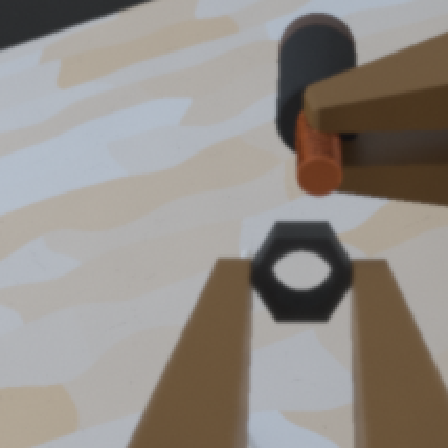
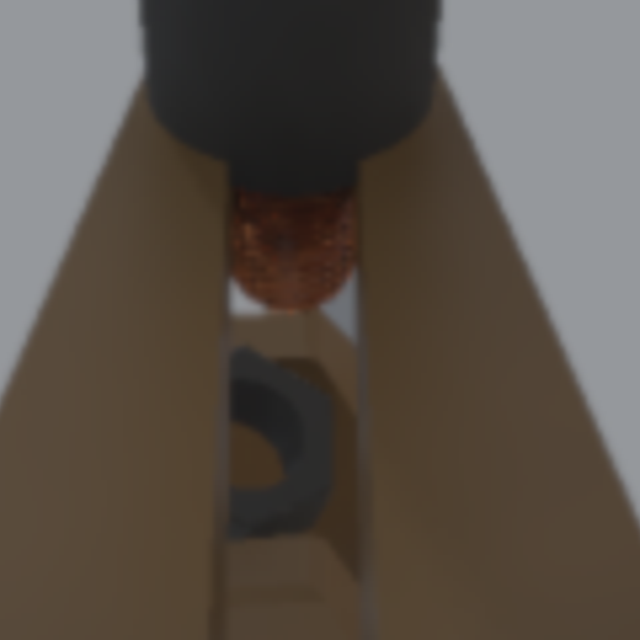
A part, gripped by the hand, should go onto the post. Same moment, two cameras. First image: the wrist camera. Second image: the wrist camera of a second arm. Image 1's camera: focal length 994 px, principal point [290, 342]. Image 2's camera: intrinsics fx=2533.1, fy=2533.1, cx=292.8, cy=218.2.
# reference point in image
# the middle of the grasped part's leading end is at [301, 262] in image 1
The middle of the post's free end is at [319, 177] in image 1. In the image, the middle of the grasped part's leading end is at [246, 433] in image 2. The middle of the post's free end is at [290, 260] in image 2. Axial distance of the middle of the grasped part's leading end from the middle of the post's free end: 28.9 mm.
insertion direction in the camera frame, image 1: [0.01, -0.64, 0.77]
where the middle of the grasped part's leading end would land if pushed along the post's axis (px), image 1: [302, 161]
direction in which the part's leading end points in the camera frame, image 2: [0.23, -0.51, -0.83]
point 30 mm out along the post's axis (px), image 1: [320, 284]
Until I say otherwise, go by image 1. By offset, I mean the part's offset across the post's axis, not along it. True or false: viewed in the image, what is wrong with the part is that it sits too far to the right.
False
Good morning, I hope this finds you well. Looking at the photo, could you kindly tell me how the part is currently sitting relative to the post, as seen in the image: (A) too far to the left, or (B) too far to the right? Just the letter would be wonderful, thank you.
A
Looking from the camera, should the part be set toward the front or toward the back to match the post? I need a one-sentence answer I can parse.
It should be set toward the back.
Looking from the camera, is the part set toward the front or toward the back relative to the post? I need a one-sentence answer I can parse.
It is set toward the front.
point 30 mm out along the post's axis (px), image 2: [291, 475]
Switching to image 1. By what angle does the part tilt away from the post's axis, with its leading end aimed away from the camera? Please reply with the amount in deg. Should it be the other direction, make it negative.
13
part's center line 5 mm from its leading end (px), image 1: [301, 275]
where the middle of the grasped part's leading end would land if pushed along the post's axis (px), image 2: [239, 221]
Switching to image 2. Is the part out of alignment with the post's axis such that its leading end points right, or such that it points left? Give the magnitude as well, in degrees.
right, 13 deg
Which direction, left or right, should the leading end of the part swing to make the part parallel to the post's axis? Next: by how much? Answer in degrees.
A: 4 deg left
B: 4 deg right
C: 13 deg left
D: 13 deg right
C
